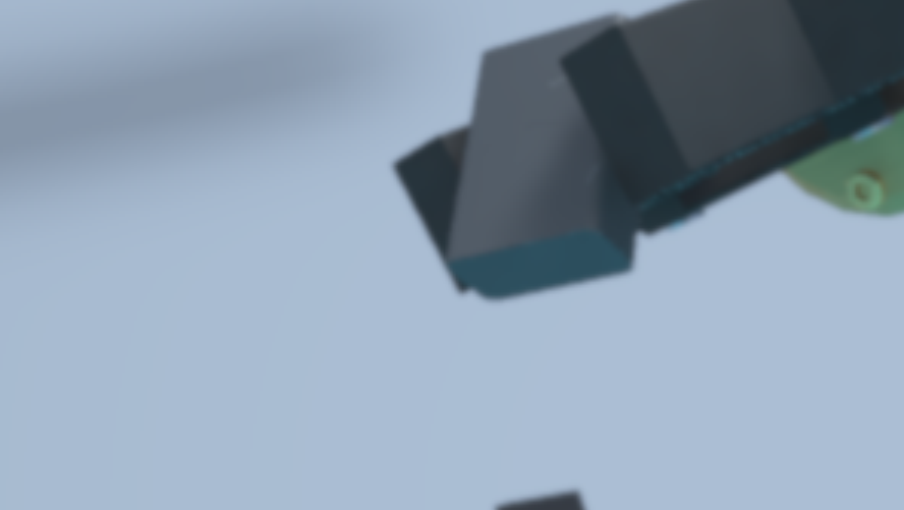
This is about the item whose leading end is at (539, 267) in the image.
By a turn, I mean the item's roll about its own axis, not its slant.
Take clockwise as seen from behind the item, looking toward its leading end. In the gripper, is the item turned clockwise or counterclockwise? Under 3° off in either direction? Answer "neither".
Counterclockwise
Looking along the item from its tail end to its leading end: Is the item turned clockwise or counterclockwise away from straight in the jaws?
Counterclockwise
